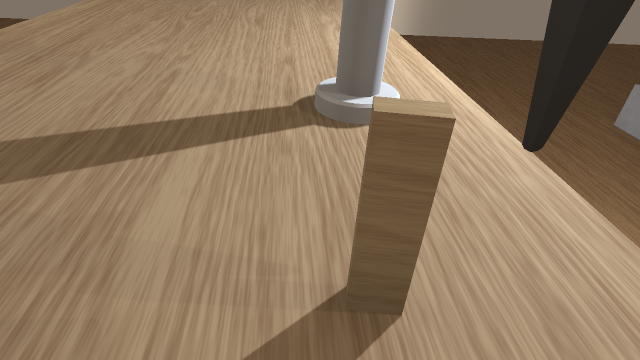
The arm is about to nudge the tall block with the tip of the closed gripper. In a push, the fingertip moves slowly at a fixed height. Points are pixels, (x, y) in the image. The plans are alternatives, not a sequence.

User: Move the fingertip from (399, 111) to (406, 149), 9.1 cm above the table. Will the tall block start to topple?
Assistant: Yes.

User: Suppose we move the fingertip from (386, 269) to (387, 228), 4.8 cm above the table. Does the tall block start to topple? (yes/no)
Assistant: yes
